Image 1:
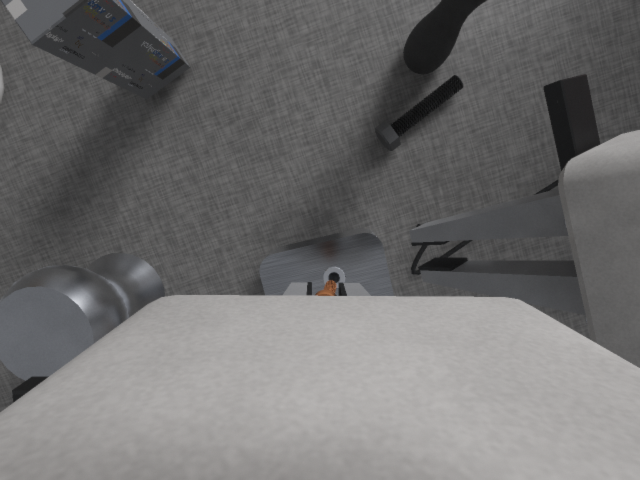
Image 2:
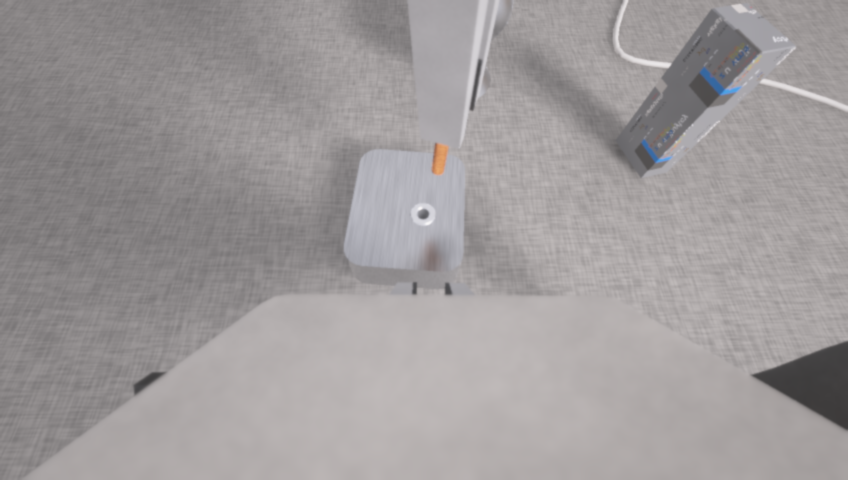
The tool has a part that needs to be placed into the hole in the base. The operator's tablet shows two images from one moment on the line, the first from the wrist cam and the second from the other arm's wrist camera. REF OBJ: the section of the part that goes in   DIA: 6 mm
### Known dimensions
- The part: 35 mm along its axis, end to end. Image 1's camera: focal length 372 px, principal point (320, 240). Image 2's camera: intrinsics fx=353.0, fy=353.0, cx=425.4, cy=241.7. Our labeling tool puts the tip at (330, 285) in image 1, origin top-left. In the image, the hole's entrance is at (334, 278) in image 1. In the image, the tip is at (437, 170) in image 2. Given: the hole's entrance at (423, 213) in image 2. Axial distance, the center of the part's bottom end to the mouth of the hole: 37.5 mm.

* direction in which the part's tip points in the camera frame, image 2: [-0.08, 0.50, 0.86]
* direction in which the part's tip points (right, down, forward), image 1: [0.10, -0.11, 0.99]
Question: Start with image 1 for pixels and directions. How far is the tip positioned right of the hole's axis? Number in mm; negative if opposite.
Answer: -1.9
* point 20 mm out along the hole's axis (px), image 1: (334, 286)
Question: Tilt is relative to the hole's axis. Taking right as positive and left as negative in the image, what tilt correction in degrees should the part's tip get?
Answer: -4°
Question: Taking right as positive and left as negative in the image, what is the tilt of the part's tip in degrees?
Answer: 4°
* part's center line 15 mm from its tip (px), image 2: (441, 146)
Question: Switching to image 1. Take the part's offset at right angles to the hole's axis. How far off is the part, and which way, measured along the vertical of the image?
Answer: 5.3 mm toward the top
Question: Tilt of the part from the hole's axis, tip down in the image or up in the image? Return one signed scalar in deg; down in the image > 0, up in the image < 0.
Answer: 2
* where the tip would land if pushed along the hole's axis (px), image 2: (433, 213)
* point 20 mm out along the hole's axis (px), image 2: (424, 192)
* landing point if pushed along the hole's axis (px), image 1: (330, 269)
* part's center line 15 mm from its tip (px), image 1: (328, 293)
